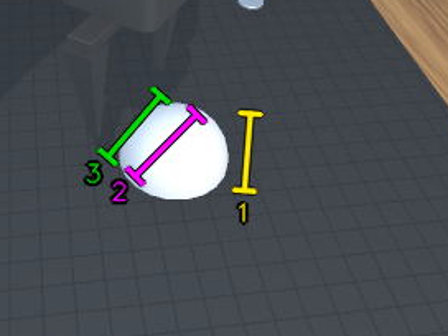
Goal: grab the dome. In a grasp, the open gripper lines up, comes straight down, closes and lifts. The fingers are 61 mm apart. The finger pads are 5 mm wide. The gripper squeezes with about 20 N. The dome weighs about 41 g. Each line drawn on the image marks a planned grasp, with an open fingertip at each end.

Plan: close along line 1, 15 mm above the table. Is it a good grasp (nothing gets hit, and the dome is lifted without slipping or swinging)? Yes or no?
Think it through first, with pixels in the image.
Open fingertips: [244, 190] and [250, 113]
Way in: clear.
Between the pads: nothing. They close 10 mm to the side of it.
Answer: No
